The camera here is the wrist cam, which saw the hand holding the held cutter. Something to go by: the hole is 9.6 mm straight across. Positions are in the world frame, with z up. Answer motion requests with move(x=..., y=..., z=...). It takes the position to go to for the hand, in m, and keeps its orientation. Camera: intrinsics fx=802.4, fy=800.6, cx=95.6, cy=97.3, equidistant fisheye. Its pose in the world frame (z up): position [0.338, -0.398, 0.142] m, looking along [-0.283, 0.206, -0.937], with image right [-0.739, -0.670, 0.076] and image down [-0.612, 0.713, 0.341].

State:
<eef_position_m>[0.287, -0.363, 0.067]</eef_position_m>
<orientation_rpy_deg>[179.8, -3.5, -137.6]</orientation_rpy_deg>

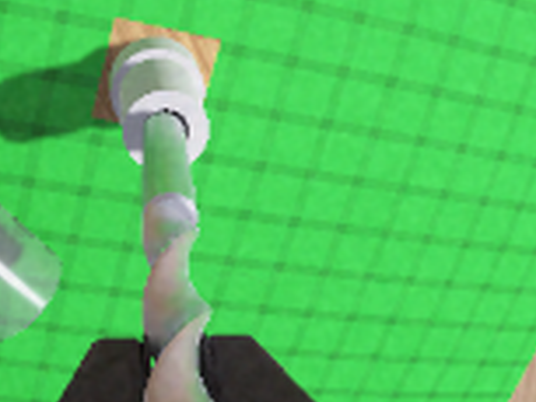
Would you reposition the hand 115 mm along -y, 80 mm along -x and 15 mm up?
move(x=0.207, y=-0.478, z=0.082)

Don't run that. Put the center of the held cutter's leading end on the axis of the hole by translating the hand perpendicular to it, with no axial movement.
move(x=0.286, y=-0.363, z=0.067)
